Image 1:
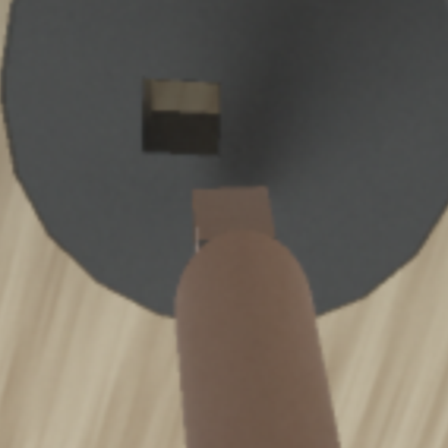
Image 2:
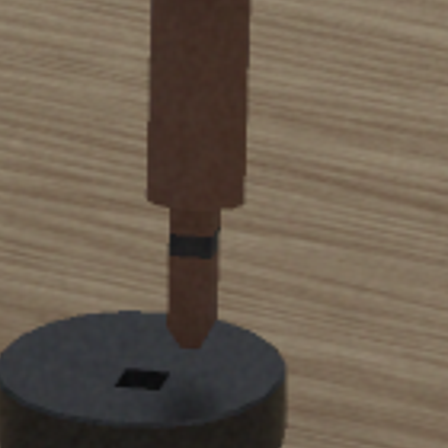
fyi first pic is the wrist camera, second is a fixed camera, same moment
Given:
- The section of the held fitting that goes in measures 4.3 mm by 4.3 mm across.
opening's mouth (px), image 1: (180, 118)
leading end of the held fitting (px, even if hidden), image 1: (228, 206)
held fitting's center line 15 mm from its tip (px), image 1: (243, 312)
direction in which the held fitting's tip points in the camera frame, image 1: [-0.11, -0.53, 0.84]
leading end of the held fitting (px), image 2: (191, 346)
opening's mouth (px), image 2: (142, 379)
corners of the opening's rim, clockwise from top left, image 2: (126, 367), (170, 372), (158, 390), (114, 386)
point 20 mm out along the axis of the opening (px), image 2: (142, 195)
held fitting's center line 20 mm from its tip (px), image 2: (196, 155)
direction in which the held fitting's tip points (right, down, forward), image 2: [-0.07, 0.96, 0.27]
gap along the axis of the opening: 2.8 mm
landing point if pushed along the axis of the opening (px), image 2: (191, 371)
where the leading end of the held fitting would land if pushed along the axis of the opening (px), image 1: (231, 189)
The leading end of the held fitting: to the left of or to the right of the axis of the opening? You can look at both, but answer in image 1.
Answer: right
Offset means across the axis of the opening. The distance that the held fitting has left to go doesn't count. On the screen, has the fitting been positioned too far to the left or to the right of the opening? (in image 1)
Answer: It has been positioned too far to the right.
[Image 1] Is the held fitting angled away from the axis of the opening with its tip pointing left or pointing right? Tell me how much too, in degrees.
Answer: 6° left
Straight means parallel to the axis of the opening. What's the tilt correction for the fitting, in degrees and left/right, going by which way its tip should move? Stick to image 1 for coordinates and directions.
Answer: 6° right
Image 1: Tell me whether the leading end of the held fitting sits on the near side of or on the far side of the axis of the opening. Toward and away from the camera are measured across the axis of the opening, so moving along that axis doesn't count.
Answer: far side
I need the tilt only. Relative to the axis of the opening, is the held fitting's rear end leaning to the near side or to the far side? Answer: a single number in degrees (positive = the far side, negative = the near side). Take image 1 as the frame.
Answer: -1
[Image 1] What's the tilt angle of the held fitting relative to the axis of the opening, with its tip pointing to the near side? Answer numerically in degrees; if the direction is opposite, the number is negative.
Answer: -1
